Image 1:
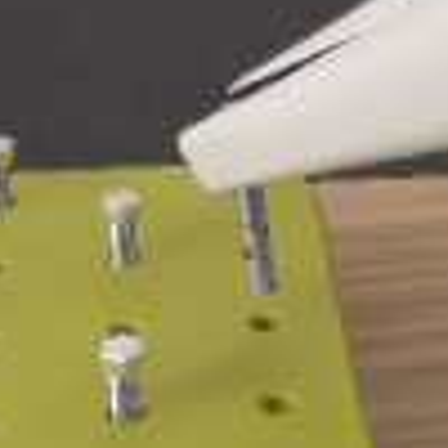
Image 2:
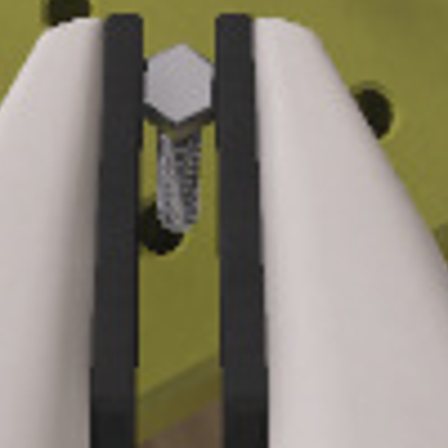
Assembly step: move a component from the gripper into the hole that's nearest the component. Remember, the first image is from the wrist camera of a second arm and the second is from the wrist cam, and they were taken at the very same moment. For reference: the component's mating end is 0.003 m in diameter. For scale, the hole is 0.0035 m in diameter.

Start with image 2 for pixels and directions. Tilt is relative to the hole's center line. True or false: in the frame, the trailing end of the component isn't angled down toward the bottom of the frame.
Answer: True
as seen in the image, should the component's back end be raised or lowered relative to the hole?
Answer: it should be lowered.
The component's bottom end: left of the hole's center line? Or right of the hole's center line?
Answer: Right
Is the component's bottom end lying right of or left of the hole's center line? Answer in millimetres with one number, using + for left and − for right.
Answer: -1
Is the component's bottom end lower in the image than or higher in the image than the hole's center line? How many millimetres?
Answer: 0 mm
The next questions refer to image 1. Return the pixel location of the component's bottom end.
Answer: [266, 289]
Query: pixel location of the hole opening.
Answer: [266, 321]
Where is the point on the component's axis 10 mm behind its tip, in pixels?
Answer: [254, 214]
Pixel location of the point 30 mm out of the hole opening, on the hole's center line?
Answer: [261, 90]
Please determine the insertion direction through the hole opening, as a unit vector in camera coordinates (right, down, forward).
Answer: [-0.03, 0.88, 0.47]
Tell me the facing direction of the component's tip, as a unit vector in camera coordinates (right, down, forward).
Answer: [0.10, 0.90, 0.43]
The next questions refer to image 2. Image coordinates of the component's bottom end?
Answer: [178, 210]
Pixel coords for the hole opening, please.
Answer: [160, 226]
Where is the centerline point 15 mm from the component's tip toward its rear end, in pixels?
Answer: [178, 132]
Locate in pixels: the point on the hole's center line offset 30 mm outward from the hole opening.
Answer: [152, 134]
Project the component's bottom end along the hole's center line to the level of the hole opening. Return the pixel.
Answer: [179, 219]
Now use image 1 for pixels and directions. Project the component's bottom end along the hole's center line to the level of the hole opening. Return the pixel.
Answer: [266, 315]
